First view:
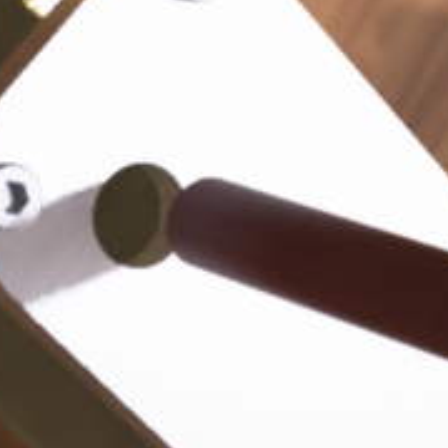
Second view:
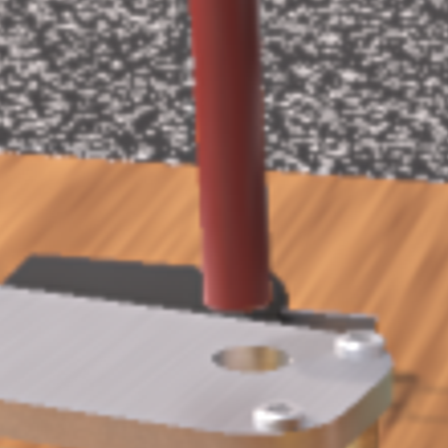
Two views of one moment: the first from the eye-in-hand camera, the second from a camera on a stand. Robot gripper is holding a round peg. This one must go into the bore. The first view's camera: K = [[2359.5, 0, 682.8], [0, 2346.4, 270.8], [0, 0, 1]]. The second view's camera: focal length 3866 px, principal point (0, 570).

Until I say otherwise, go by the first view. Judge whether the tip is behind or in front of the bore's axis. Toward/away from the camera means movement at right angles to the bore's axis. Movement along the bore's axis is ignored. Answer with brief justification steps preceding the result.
The first view: tip at (203, 221), bore at (141, 215)
The second view: tip at (238, 305), bore at (252, 358)
Let g be the gap along the axis, d the offset away from the first view's camera, and s the offset downward in the first view
s ≈ -0.3 mm
In the first view it looks 5.1 mm out along the axis: 0.52 g + 0.85 d = 5.1
In the second view it looks 6.3 mm out along the axis: 0.94 g - 0.07 d + 0.33 s = 6.3
Solving: g = 6.9 mm, d = 1.8 mm
Answer: behind

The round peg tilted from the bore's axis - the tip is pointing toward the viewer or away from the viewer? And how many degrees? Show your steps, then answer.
If it were straight, the round peg would be seen about 33° from end-on
It's seen about 35° from end-on
Its back end leans 35 - 33 = 2° away from the viewer, so its tip points toward the viewer
Answer: toward, 2 degrees

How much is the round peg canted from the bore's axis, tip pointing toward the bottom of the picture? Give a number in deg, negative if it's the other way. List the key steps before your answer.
Tip at (203, 221)
30 mm back along its center line: (425, 297)
If it were straight, that would be at (422, 253)
The difference has a component of 42.7 px toward the bottom of the picture
At about 13.25 px/mm, that's 42.7 / 13.25 = 3.2 mm
Its back end leans asin(3.2 / 30) = 6° that way, so its tip points toward the top of the picture
Answer: -6
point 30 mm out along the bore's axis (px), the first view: (348, 246)
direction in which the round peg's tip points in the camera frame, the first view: [-0.69, -0.21, 0.69]
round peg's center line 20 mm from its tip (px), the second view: (230, 136)
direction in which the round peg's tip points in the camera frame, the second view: [0.06, 0.96, 0.29]
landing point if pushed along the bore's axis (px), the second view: (237, 360)
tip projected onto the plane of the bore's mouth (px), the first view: (160, 214)
